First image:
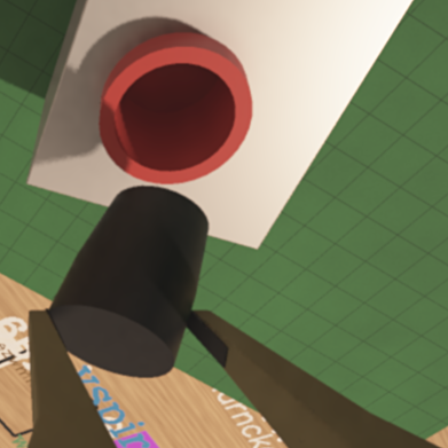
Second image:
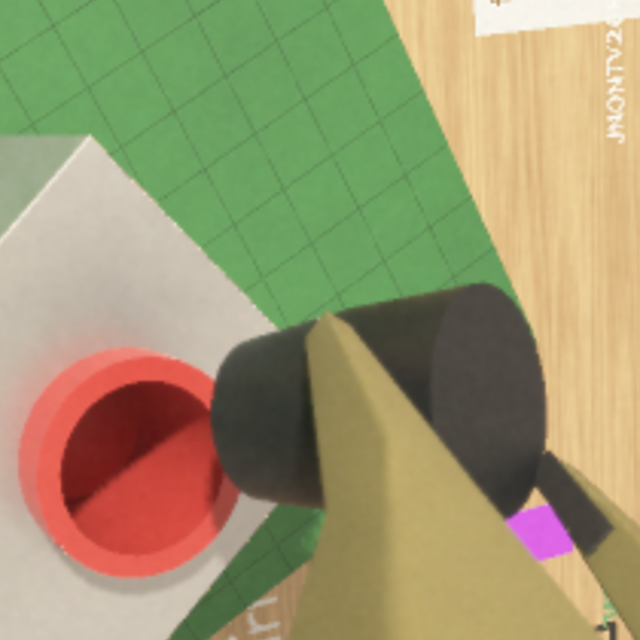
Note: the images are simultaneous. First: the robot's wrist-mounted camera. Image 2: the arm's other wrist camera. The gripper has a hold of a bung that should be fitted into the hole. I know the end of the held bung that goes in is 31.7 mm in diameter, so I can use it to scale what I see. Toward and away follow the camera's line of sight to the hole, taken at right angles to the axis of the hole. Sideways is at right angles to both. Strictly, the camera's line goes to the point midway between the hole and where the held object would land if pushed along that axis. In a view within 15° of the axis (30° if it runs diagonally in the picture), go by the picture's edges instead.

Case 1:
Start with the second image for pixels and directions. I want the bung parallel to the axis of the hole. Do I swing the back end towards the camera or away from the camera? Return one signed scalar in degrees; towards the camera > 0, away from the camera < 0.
18

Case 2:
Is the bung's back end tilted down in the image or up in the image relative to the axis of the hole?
up

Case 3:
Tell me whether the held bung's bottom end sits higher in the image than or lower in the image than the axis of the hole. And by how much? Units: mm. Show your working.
Leading end at (261, 419), hole at (144, 469)
Gap along the axis ≈ 25.2 mm
Pushed straight in, it lands at (194, 392)
Its miss has a component of 91.3 px up in the image
Scale that way ≈ 5.61 px/mm
Offset = 91.3 / 5.61 = 16.3 mm
=> higher, 16.3 mm

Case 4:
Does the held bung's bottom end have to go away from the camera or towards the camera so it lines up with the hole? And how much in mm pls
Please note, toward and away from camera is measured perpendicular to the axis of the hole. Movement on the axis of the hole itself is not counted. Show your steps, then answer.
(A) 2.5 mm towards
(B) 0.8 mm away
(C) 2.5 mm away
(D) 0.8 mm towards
The second image: leading end at (261, 419), hole at (144, 469)
The first image: leading end at (159, 217), hole at (173, 119)
Let g be the gap along the axis, d the offset away from the second image's camera, and s the offset downward in the second image
s ≈ -16.3 mm
In the second image it looks 12.3 mm out along the axis: 0.45 g + 0.89 d + 0.07 s = 12.3
In the first image it looks 24.7 mm out along the axis: 0.43 g - 0.19 d - 0.89 s = 24.7
Solving: g = 24.8 mm, d = 2.5 mm
=> A
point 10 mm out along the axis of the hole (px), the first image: (174, 136)
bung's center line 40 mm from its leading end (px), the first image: (107, 342)
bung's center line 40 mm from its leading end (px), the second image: (491, 402)
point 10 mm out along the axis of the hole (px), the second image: (167, 482)
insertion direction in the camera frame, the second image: [-0.36, -0.20, 0.91]
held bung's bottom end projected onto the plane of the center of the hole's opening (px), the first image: (157, 172)

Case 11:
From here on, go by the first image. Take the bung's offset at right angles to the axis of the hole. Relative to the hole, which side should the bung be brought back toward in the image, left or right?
Right
